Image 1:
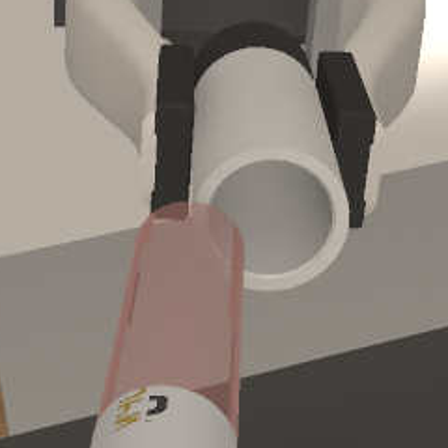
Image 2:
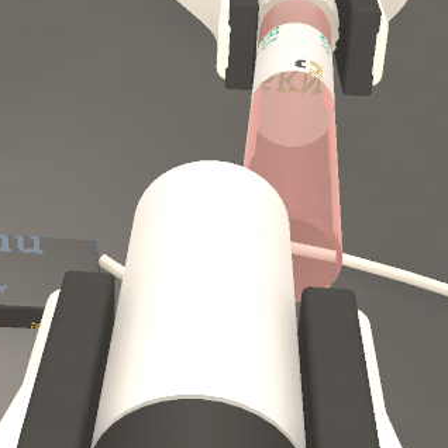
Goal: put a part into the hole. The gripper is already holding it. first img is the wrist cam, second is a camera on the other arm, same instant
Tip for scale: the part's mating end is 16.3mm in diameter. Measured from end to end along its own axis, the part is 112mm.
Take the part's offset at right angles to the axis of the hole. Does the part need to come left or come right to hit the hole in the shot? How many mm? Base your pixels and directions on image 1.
Right, 12.2 mm
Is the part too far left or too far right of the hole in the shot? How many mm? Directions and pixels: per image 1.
Left, 12.2 mm
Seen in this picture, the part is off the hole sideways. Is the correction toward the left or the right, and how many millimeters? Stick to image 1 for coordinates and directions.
Toward the right, 12.2 mm
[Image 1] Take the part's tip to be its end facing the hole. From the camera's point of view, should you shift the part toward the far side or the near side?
The near side
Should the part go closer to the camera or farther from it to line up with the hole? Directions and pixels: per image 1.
Closer
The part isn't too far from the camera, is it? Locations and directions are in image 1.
Yes, it is.
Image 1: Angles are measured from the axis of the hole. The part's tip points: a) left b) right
b
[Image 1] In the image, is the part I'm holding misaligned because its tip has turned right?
Yes
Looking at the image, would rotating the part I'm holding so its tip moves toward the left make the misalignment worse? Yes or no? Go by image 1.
No
